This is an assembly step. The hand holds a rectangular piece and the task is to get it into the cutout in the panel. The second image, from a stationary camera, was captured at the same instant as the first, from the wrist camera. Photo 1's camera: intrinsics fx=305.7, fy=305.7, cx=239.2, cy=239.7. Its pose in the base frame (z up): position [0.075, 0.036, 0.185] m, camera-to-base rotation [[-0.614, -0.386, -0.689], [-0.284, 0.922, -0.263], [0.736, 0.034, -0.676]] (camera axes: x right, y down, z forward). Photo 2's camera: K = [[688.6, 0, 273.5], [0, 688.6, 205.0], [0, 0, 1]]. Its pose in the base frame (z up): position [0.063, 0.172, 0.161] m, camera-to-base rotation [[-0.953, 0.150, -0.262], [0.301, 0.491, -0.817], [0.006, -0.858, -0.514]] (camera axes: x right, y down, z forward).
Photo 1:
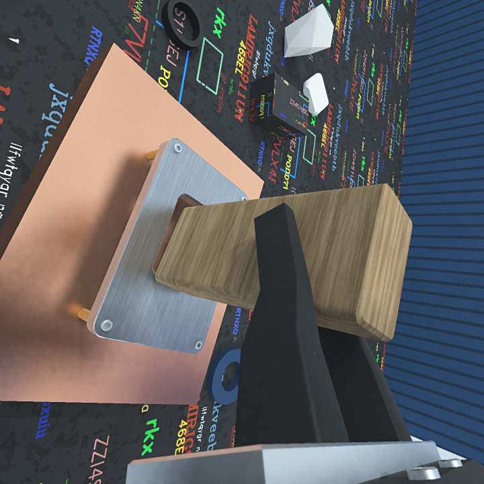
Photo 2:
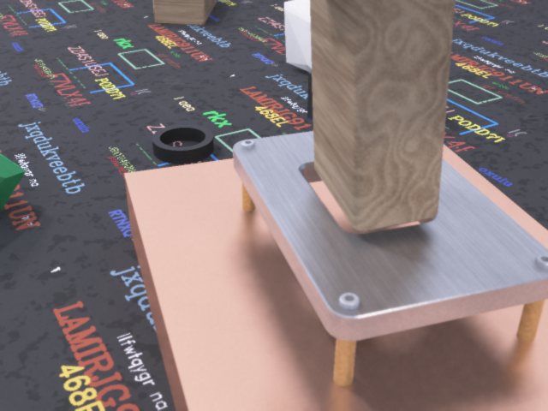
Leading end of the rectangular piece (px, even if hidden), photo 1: [187, 251]
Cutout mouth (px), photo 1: [187, 241]
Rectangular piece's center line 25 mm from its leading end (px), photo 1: [218, 253]
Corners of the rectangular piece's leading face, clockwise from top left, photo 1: [184, 208], [215, 228], [190, 293], [154, 277]
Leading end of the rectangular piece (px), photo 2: [372, 191]
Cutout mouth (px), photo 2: [363, 190]
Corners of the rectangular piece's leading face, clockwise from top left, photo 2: [316, 169], [383, 157], [435, 217], [358, 232]
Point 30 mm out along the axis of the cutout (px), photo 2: [371, 100]
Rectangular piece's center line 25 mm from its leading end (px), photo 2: [373, 116]
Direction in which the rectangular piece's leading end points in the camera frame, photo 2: [0.06, 0.85, 0.53]
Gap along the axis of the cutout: 2.4 mm
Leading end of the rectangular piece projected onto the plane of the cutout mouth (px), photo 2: [371, 198]
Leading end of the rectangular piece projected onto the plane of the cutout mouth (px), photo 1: [184, 251]
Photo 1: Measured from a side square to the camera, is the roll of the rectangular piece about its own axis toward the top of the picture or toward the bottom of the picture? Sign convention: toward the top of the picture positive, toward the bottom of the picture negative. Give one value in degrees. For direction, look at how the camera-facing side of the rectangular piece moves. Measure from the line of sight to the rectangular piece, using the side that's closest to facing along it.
21.5
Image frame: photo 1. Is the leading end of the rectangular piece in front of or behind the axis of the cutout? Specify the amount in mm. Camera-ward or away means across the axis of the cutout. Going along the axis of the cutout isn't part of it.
In front, 1.5 mm
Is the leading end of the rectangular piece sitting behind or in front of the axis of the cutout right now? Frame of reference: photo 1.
In front
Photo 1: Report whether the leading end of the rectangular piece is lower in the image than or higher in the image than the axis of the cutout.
Lower
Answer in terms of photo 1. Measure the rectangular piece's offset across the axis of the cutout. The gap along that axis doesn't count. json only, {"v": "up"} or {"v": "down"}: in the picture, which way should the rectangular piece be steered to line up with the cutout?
{"v": "up"}
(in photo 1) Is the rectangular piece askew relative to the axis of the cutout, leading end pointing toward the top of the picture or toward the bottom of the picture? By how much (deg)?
Down, 1.2°
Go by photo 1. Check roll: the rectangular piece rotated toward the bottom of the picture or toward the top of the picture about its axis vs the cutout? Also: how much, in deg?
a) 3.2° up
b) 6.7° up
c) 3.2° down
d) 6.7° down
a
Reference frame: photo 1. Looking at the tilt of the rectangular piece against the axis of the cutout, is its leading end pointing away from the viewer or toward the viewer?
Away
